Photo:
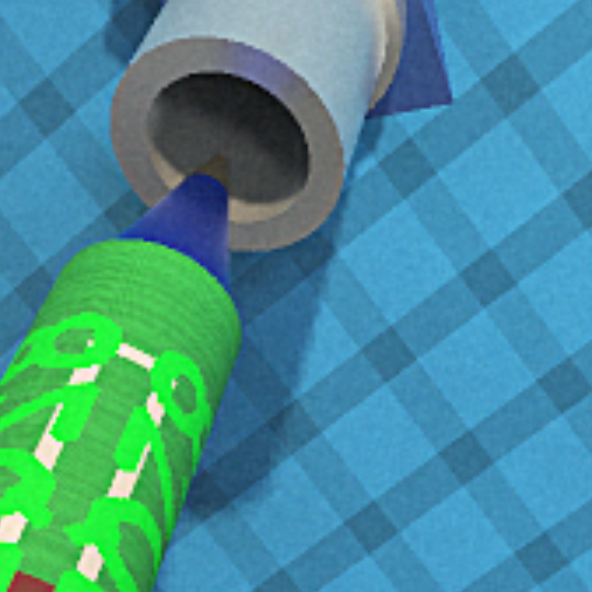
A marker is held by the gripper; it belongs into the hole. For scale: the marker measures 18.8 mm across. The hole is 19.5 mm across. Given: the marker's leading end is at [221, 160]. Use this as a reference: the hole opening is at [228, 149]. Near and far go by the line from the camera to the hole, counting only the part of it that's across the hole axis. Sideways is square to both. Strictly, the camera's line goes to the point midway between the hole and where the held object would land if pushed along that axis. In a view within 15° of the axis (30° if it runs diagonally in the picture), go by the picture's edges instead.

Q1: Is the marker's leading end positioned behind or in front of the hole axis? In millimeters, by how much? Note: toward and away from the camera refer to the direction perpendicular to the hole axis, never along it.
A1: in front, 0.1 mm

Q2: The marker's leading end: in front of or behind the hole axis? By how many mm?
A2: in front, 0.1 mm

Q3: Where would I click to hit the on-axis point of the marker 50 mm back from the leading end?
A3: [104, 419]

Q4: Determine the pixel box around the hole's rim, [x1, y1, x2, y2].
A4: [145, 71, 309, 222]

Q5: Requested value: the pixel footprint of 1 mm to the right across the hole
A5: 9.0

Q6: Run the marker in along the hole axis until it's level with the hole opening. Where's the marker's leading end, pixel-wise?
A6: [226, 148]
